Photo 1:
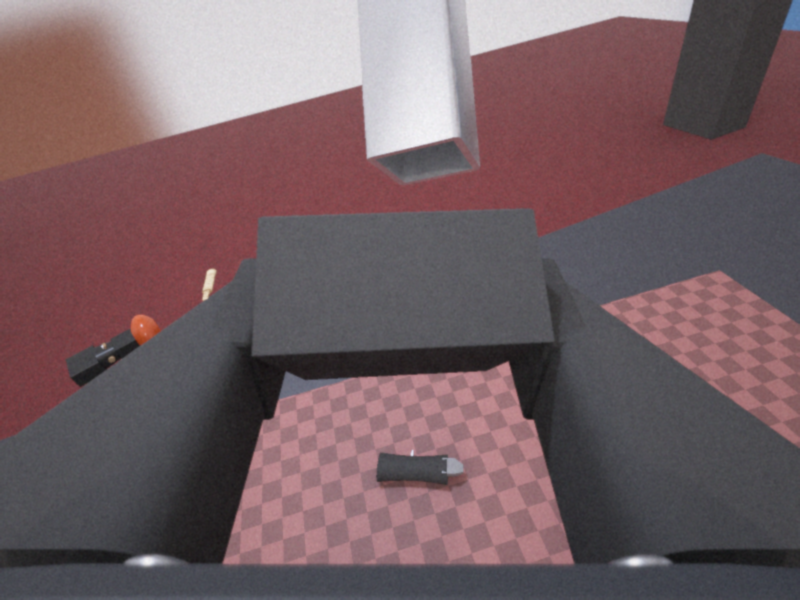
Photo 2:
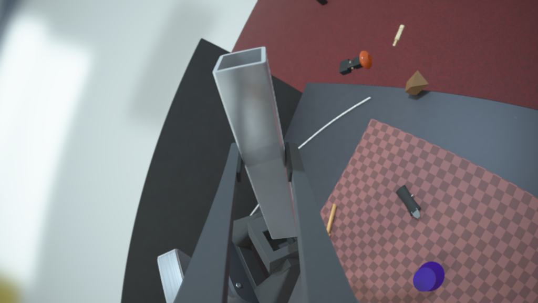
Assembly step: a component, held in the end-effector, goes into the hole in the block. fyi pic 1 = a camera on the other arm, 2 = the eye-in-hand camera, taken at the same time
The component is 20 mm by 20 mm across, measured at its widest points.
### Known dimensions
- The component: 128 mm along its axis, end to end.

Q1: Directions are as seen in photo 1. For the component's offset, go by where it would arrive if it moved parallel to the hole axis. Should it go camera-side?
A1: Yes.
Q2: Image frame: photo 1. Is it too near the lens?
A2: No
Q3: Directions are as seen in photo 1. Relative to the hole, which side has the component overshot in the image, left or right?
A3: Right
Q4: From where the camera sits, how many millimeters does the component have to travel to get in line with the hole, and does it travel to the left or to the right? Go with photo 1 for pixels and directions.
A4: 4 mm, to the left
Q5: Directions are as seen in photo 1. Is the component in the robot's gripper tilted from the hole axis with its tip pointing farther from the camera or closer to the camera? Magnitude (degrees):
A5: farther, 11.5 deg
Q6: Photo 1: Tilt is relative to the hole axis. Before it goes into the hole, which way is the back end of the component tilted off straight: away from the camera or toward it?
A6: The back end is tilted 11.5° toward the camera.
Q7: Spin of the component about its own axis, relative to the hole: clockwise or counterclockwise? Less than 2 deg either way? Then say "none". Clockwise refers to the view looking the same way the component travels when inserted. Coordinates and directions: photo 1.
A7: clockwise
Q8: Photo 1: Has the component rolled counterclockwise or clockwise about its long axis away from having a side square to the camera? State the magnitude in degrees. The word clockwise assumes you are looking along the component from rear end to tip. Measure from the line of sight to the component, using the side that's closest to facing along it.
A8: clockwise, 17.3 deg
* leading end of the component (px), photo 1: (426, 164)
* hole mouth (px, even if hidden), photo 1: (413, 252)
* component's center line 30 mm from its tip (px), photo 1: (416, 34)
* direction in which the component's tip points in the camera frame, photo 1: [0.07, 0.99, -0.09]
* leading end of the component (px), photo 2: (284, 226)
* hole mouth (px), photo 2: (279, 236)
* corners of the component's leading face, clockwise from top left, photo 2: (270, 216), (296, 213), (298, 236), (271, 239)
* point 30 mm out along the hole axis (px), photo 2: (281, 215)
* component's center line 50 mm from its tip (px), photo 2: (273, 185)
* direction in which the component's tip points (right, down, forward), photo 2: [0.18, 0.73, 0.66]
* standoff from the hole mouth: 21 mm
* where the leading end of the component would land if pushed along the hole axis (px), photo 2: (282, 240)
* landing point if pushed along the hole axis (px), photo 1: (433, 253)
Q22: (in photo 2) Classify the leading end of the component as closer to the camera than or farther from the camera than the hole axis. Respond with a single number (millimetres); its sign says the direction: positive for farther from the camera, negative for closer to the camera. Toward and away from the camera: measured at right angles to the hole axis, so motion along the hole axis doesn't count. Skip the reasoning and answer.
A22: -3
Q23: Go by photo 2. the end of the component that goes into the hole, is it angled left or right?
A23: right
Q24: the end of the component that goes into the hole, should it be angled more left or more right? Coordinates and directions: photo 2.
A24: left
